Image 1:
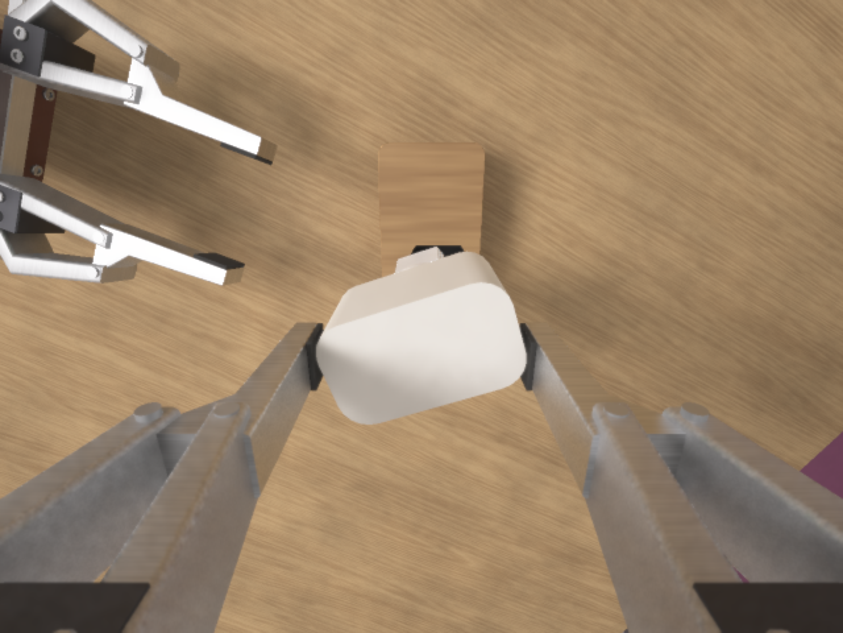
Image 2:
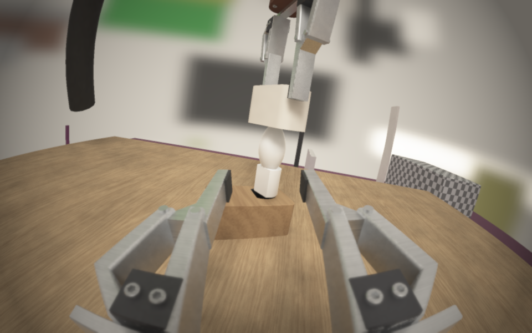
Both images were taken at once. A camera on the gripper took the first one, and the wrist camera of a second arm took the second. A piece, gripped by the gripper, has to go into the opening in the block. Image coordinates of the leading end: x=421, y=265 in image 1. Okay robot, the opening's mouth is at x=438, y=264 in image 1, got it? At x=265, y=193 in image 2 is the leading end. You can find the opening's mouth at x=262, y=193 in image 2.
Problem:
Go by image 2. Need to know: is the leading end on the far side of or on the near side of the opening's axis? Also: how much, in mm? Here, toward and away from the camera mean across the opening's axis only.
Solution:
Near side, 8.3 mm
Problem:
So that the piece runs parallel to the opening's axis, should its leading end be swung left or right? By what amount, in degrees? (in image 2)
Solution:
0°
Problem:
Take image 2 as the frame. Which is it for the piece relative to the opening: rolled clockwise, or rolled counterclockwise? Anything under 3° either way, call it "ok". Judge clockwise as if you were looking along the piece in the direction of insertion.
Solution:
Counterclockwise
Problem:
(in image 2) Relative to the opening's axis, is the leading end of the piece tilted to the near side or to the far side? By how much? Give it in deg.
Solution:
0°
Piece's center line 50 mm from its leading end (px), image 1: x=421, y=295
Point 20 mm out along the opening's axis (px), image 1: x=439, y=274
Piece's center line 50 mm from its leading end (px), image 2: x=272, y=145
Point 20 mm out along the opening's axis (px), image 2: x=264, y=175
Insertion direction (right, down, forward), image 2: [-0.14, 0.96, 0.24]
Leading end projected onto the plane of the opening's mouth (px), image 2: x=264, y=196
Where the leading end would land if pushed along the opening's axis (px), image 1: x=421, y=263
